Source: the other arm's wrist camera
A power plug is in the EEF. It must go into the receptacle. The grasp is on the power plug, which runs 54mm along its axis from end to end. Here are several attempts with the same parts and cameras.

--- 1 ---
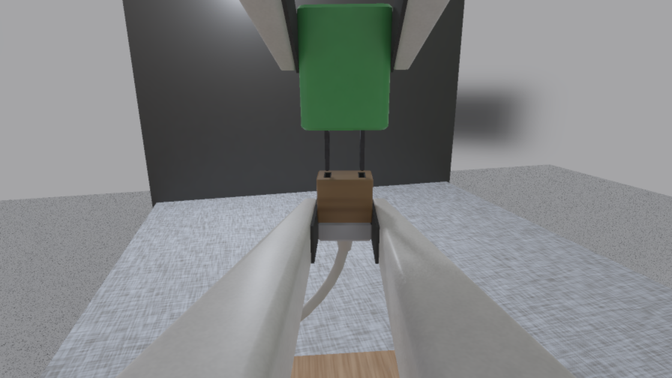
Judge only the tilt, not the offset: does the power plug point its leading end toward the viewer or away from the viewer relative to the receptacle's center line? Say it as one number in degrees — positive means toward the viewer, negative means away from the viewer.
0.0
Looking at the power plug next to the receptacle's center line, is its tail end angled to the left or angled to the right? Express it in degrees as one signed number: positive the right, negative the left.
0.0
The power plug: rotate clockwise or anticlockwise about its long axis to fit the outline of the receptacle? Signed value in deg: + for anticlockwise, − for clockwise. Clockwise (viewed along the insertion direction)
0.0
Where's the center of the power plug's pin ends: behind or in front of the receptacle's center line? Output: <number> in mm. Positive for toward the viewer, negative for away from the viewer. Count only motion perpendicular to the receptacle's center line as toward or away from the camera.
0.0

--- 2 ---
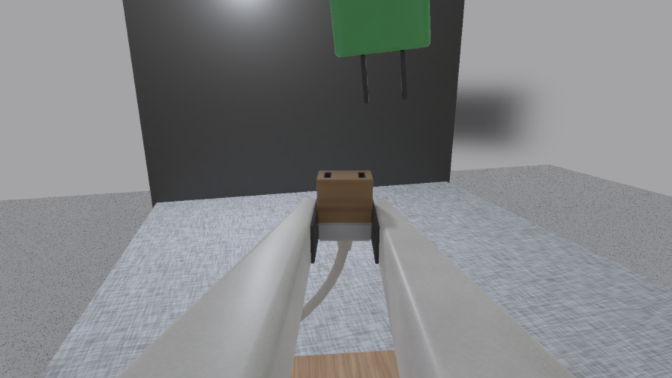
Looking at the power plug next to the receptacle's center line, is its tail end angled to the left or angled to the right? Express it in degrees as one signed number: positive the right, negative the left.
-5.8
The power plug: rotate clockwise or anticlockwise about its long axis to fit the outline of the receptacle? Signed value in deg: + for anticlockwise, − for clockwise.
5.6
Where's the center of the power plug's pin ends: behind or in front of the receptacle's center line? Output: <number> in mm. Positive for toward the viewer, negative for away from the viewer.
2.0

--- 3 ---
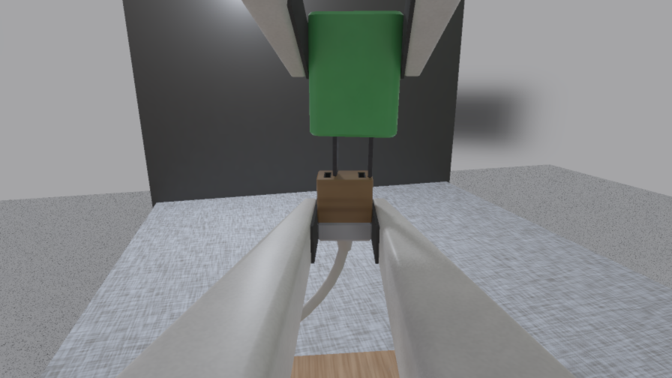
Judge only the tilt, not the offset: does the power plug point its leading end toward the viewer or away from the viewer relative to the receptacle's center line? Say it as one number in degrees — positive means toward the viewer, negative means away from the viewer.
0.0
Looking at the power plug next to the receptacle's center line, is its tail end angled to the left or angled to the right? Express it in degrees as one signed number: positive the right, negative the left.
0.8
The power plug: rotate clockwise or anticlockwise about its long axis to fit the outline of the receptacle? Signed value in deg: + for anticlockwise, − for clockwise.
4.4
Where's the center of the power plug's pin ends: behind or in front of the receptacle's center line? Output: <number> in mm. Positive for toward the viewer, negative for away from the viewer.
0.8

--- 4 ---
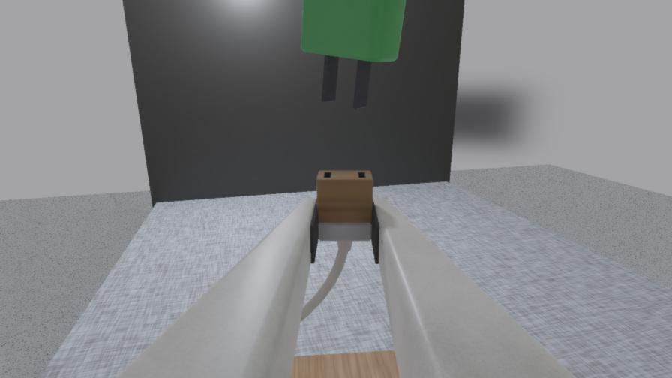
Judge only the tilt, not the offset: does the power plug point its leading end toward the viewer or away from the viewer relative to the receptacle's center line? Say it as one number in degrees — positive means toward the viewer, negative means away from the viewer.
-4.6
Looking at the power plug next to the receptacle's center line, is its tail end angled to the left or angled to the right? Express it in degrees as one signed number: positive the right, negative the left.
5.4
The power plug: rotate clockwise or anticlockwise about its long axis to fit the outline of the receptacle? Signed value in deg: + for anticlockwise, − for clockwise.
32.7
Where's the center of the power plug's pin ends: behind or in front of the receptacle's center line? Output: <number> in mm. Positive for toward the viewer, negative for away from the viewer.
4.2

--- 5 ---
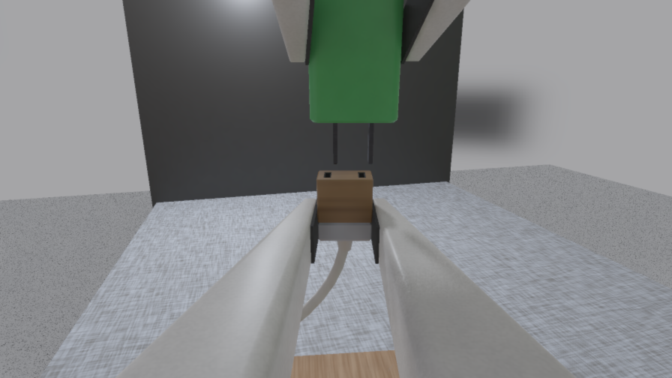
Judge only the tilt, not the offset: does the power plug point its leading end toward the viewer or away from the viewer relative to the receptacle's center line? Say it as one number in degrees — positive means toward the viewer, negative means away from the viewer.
-0.4
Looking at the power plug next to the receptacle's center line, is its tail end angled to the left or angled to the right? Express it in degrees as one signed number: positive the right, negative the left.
0.4
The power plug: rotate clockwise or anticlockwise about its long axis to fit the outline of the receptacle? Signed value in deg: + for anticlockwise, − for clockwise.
-0.4
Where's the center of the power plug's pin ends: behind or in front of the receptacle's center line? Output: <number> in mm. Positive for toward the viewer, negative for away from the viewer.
0.1

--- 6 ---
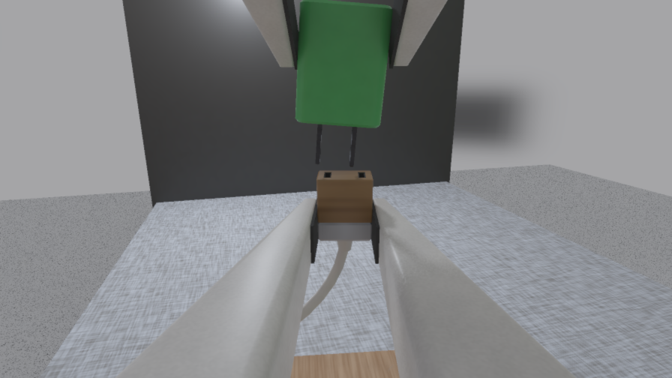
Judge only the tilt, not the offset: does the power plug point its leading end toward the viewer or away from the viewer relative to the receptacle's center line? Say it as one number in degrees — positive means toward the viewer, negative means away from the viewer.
0.3
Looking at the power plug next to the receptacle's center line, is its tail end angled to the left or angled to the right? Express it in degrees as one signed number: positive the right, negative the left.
4.8
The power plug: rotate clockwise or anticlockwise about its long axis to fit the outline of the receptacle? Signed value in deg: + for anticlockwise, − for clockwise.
-1.1
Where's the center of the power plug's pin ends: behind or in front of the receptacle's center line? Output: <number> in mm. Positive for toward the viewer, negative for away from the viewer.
-2.9

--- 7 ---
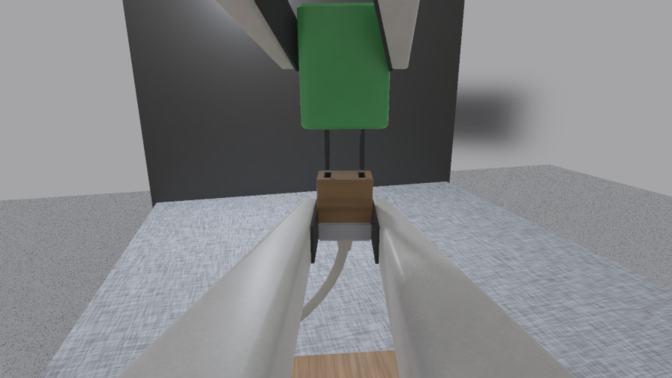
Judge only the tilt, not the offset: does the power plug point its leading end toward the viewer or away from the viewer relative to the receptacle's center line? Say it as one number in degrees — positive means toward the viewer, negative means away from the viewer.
0.1
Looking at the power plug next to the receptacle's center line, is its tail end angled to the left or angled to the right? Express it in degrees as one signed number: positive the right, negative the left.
0.0
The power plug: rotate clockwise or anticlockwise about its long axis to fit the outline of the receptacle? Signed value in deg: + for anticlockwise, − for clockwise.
0.0
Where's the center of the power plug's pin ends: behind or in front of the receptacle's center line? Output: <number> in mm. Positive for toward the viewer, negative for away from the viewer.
-0.2

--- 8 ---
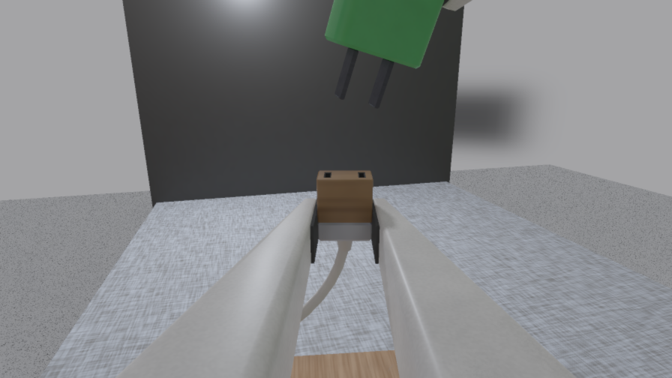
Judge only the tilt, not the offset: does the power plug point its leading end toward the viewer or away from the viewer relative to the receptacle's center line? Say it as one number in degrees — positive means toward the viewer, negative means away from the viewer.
-2.6
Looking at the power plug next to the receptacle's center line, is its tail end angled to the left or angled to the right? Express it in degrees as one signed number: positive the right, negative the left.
17.3
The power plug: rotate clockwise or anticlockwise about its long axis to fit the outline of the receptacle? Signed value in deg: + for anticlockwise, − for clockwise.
-18.8
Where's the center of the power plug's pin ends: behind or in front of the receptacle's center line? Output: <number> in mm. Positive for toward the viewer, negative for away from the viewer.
6.4
